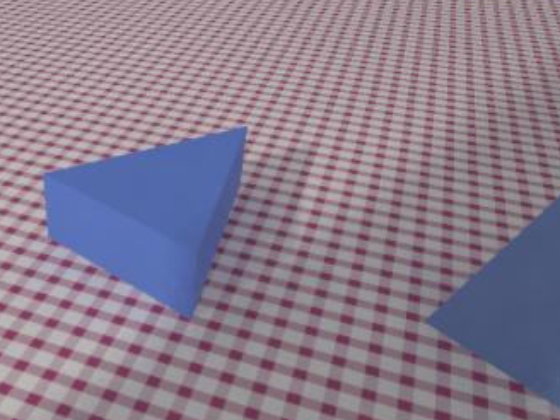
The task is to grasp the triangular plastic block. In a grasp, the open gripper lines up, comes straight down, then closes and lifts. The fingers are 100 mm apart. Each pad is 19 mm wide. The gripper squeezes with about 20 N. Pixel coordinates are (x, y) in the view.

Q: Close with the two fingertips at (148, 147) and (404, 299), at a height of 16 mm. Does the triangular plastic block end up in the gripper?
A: Yes.
